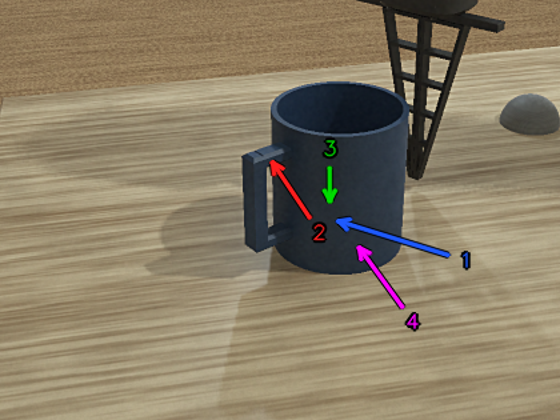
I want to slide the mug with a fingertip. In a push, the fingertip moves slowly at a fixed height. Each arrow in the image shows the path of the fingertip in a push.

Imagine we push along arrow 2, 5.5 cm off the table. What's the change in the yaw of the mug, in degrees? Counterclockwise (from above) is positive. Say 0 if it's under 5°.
-38
